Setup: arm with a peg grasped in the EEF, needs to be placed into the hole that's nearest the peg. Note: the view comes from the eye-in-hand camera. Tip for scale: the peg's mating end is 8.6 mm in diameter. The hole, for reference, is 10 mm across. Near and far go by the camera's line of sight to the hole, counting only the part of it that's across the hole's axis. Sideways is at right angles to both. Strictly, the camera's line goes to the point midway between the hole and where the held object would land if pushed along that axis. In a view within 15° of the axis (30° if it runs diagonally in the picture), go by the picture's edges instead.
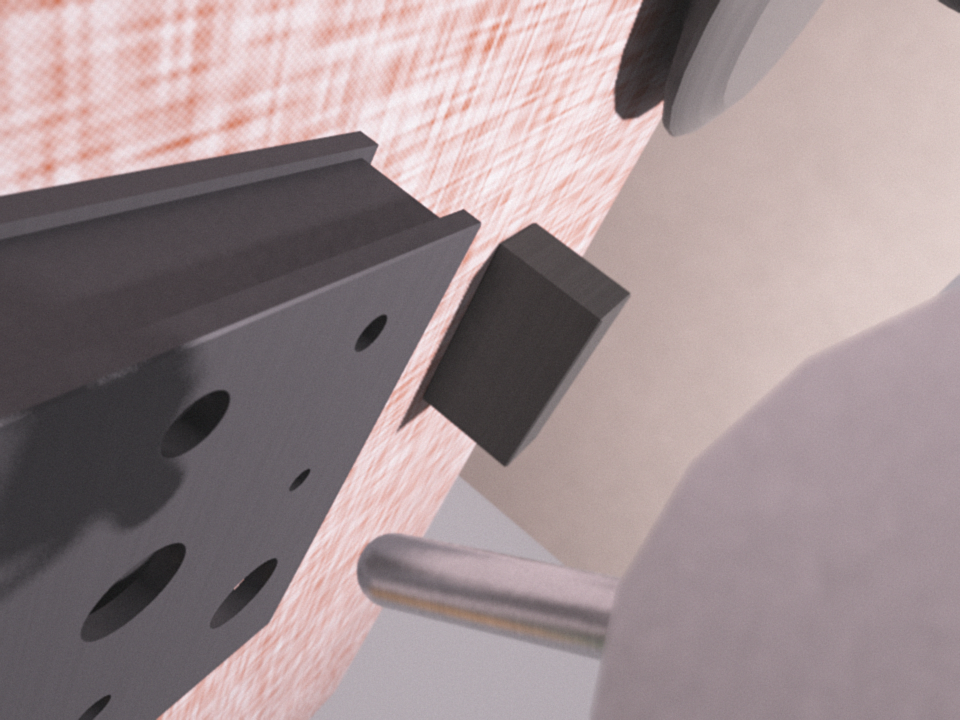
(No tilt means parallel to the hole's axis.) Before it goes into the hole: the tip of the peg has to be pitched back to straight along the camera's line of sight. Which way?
Toward the lens
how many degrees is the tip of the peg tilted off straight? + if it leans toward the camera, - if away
-24°
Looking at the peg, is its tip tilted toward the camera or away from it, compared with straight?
away
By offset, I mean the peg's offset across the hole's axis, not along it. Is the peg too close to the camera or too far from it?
Too far
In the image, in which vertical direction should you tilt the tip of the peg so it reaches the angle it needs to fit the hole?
Up
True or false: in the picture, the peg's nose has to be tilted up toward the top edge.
True
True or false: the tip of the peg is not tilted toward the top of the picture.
True
